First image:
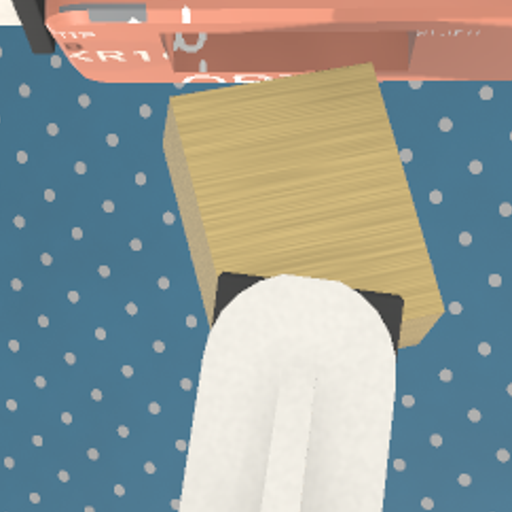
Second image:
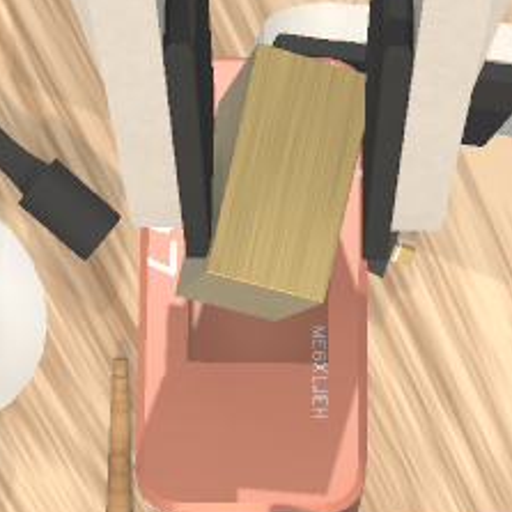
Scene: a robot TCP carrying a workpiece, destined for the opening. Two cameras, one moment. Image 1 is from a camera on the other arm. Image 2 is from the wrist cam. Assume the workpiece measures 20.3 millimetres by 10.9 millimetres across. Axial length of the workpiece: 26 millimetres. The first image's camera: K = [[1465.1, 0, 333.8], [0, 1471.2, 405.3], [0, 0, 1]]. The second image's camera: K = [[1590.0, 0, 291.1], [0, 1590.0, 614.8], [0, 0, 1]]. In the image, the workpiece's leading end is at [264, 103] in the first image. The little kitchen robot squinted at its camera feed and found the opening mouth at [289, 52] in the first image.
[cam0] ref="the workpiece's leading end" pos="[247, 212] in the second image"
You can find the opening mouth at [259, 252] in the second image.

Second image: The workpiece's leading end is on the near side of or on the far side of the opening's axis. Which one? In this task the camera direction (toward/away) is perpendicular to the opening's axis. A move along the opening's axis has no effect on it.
far side
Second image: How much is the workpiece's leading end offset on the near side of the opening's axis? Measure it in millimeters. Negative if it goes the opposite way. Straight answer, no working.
-3
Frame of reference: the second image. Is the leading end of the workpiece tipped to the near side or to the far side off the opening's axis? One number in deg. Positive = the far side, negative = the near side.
+15
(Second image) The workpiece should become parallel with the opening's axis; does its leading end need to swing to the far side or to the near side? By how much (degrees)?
near side, 15°
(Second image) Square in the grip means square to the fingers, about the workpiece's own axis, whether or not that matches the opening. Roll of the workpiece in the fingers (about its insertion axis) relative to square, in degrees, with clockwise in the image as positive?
13°
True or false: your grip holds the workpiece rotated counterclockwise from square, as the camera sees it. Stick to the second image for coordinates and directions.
False
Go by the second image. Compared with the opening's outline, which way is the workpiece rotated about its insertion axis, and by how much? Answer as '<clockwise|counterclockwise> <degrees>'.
clockwise 11
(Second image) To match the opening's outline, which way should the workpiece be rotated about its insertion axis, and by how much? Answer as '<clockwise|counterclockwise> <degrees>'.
counterclockwise 11
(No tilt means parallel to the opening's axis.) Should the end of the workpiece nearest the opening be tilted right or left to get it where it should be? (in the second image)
right
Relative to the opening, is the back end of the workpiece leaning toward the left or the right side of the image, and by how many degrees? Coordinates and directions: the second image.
Toward the right side, 9 degrees
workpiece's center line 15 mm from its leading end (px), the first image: [303, 243]
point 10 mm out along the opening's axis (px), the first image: [290, 153]
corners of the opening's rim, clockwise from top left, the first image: [158, 33], [417, 31], [408, 70], [174, 72]
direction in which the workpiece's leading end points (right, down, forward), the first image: [-0.26, -0.95, 0.19]
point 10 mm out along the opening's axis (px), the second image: [258, 216]
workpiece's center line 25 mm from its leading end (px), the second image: [289, 176]
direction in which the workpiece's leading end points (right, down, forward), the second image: [-0.18, -0.12, 0.98]
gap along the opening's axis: 5 mm
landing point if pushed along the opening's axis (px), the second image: [247, 230]
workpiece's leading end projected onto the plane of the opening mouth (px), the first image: [264, 56]
